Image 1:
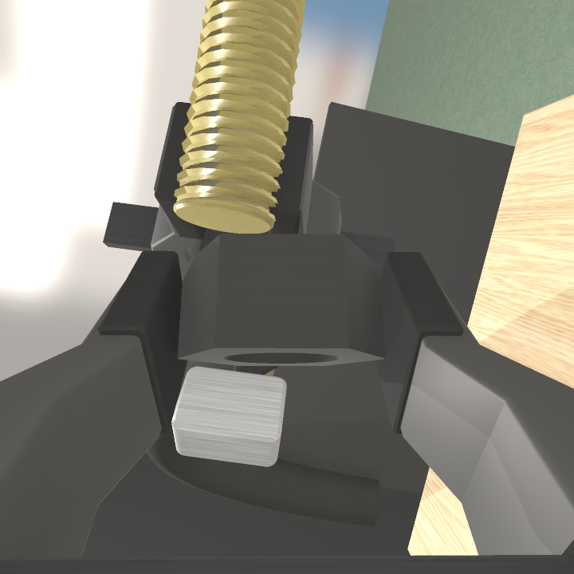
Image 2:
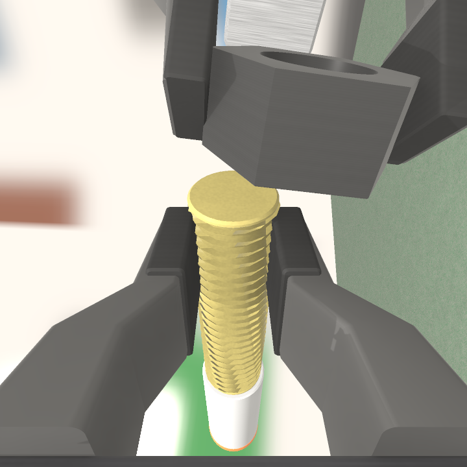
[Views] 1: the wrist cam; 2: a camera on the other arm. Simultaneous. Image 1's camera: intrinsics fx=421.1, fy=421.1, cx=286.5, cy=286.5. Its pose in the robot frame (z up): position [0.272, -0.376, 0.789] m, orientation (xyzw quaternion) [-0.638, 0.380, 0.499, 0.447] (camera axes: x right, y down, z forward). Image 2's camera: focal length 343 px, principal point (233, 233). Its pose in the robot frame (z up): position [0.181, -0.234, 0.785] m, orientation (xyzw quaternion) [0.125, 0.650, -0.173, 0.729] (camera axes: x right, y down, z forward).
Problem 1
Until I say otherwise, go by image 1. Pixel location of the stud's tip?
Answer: (223, 221)
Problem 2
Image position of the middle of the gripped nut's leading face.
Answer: (281, 266)
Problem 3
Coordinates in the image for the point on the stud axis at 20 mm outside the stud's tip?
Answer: (210, 307)
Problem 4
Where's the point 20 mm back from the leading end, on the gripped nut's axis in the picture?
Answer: (281, 356)
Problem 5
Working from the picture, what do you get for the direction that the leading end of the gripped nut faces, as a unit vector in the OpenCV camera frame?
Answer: [0.00, -0.97, 0.26]
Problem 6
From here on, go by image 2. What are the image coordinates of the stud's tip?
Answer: (233, 193)
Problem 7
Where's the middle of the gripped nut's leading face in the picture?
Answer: (295, 156)
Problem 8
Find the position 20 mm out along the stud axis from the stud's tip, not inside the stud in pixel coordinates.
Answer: (233, 115)
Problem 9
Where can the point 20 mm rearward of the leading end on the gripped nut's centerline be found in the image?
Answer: (317, 64)
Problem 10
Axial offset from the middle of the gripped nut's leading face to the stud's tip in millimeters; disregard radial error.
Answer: 9.0 mm
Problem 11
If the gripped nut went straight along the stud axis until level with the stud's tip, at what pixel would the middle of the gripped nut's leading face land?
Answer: (291, 188)
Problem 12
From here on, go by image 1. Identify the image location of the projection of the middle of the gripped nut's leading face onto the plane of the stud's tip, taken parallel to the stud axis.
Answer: (287, 227)
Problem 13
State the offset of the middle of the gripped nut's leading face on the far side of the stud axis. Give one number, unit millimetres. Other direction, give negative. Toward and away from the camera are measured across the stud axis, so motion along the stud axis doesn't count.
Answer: -3.9
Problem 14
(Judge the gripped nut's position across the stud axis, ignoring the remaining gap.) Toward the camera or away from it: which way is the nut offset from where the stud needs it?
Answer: Toward
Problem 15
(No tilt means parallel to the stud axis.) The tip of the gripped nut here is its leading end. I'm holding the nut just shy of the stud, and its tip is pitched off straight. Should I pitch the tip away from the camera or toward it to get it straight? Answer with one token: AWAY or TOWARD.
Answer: TOWARD
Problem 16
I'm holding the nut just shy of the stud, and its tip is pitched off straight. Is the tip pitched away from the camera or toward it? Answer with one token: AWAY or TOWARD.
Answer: AWAY
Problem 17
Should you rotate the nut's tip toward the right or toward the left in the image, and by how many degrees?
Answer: Toward the right, 6.4°
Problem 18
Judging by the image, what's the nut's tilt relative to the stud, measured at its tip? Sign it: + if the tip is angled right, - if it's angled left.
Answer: -6.4°
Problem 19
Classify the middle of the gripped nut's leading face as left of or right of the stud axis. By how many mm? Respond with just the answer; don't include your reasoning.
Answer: right, 14.4 mm
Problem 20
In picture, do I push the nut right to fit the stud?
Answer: No
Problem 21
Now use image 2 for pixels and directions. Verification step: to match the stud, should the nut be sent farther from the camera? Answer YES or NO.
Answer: NO
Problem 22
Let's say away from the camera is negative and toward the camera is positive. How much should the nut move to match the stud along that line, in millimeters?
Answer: +3.8 mm
